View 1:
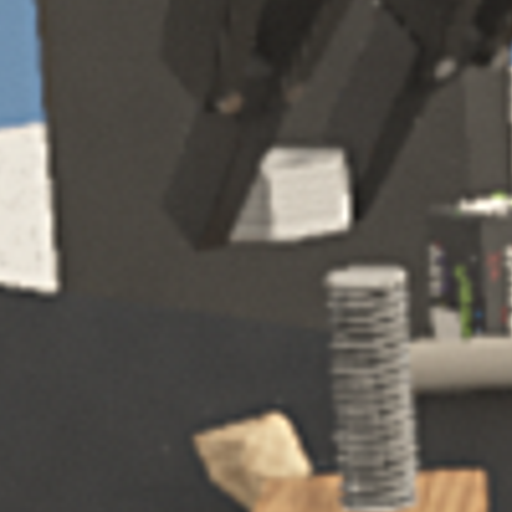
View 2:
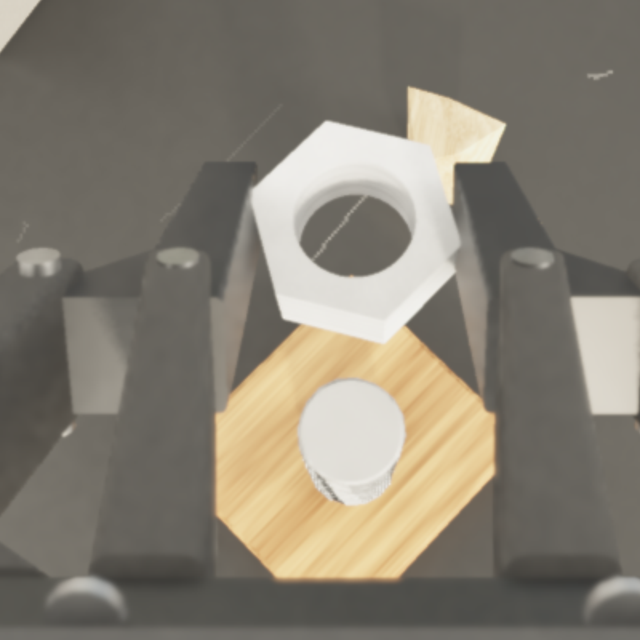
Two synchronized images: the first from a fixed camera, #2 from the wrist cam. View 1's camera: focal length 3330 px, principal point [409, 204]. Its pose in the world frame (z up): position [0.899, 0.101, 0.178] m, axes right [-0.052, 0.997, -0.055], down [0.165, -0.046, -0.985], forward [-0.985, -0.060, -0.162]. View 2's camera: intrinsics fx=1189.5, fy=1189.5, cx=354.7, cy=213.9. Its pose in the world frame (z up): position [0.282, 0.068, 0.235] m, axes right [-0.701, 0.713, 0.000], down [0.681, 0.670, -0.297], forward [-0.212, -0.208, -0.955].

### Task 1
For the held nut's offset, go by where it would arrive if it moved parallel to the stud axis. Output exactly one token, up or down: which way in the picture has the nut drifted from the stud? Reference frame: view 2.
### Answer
up
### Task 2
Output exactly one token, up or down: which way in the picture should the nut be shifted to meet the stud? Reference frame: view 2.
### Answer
down
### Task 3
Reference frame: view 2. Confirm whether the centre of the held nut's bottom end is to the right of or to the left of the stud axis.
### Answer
right
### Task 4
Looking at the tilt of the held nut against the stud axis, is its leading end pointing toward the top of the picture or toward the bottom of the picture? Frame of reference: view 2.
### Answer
down
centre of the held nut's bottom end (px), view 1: [282, 228]
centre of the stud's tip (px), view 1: [365, 275]
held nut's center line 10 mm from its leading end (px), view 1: [277, 179]
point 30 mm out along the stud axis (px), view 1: [356, 121]
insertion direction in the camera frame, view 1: [0.06, 0.99, 0.16]
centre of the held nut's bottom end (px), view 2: [356, 248]
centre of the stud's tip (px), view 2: [351, 430]
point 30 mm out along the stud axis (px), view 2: [350, 400]
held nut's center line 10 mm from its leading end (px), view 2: [355, 226]
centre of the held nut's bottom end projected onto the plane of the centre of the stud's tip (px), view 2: [356, 260]
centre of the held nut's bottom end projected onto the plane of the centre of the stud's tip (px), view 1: [284, 261]
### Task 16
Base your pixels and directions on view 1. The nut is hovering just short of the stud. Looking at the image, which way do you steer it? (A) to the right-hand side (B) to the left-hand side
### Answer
A
